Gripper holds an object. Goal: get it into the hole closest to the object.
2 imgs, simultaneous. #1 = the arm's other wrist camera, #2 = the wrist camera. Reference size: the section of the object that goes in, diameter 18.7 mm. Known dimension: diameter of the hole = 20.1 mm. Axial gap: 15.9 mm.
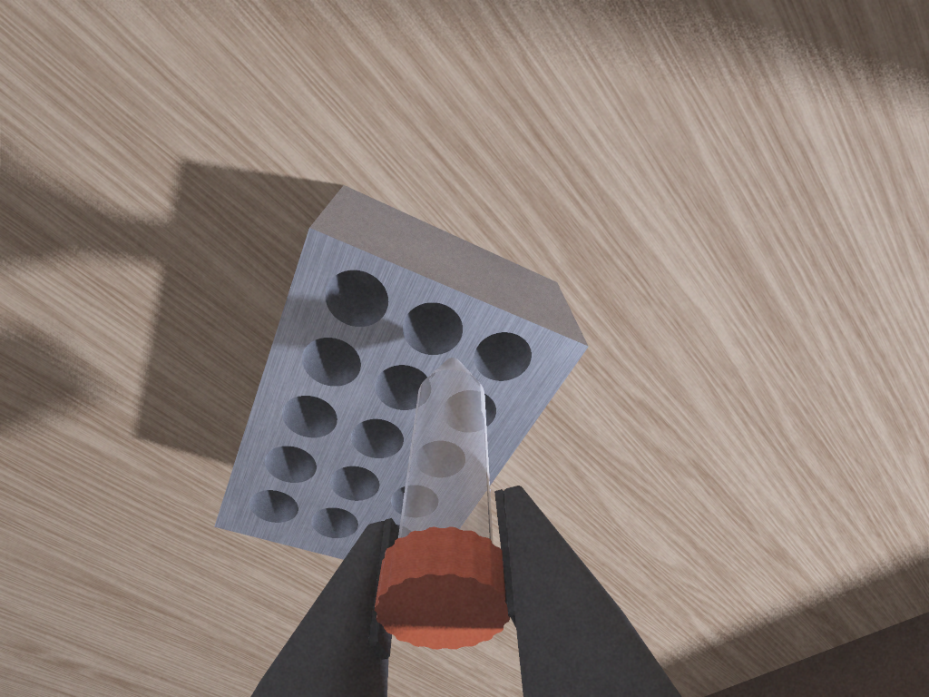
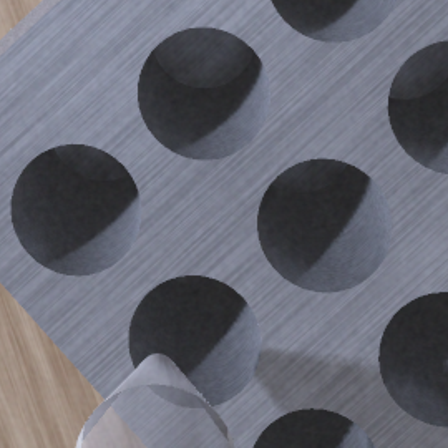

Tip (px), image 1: [452, 363]
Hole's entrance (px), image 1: [432, 329]
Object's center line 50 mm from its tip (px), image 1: [447, 489]
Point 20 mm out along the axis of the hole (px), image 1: [431, 362]
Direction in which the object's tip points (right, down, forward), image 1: [0.00, -0.53, 0.85]
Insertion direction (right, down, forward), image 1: [-0.03, -0.52, 0.85]
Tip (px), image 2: [158, 371]
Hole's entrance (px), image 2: [194, 341]
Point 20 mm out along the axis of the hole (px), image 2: [193, 436]
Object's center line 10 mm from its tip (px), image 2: [156, 424]
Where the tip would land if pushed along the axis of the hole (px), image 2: [163, 304]
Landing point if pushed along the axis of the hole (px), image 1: [452, 338]

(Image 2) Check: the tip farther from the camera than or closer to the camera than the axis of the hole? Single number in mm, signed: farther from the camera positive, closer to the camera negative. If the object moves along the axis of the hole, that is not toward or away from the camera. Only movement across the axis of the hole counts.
-5

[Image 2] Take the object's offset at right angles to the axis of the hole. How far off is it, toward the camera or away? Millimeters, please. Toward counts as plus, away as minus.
+5 mm

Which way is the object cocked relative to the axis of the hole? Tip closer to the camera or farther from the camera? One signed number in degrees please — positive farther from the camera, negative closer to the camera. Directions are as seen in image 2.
0

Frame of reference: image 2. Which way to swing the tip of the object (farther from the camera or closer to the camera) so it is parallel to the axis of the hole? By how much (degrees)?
0°
